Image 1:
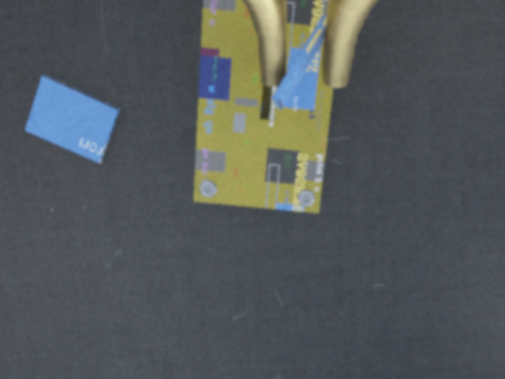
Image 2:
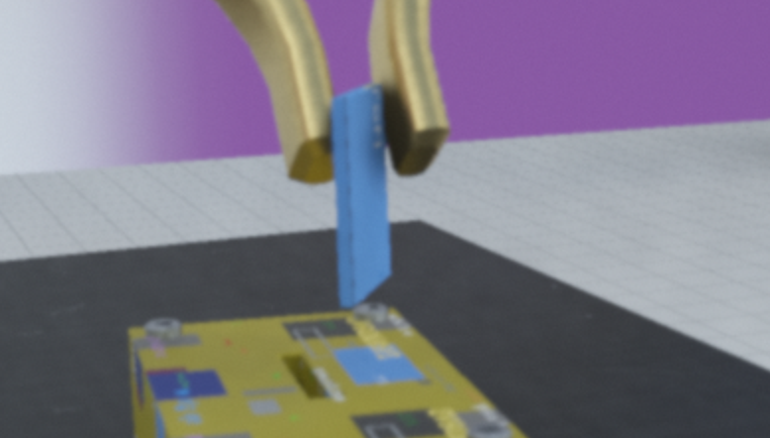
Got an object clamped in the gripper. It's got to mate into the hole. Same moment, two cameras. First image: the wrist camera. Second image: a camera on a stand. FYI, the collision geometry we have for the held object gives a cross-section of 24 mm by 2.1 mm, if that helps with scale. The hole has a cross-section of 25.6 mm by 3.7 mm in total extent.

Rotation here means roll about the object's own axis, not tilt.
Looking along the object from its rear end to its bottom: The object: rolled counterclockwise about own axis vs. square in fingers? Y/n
No
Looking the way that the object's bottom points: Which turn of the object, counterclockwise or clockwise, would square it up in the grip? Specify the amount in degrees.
Counterclockwise, 32°
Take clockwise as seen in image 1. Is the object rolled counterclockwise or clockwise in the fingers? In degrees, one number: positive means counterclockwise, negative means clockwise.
-32
